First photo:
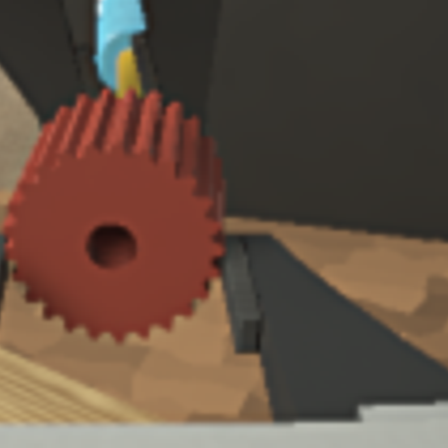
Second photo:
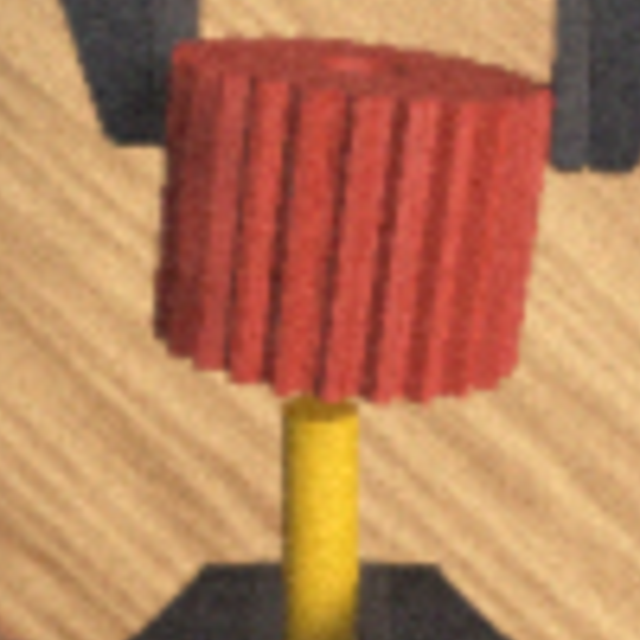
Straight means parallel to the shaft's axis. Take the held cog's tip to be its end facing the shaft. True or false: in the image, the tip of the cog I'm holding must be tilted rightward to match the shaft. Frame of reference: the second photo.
True

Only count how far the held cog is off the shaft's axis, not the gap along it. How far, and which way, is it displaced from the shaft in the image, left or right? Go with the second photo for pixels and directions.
1.0 mm right

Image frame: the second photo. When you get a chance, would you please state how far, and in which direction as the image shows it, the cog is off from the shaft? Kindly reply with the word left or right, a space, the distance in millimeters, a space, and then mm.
right 1.0 mm

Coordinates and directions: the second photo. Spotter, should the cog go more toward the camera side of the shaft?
No
